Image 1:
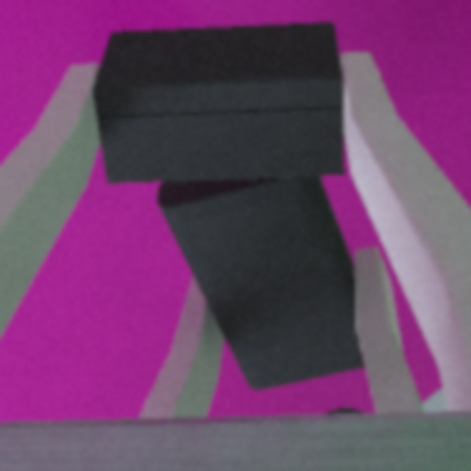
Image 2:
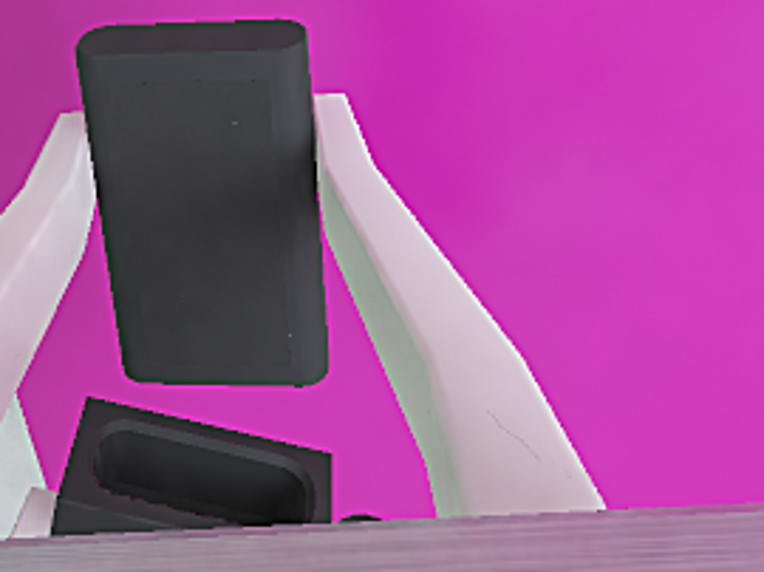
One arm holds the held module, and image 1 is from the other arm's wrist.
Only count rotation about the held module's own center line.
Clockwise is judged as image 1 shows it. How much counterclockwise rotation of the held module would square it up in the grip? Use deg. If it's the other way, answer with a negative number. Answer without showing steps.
-6

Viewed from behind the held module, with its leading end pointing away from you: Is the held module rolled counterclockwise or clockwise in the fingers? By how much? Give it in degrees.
Clockwise, 6°

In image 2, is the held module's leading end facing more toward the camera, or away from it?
Away

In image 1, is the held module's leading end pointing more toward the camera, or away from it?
Toward

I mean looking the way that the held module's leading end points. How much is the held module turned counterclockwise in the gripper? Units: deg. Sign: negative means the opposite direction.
-6

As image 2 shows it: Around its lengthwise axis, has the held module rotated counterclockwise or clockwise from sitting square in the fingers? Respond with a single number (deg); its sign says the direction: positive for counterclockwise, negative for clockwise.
-6
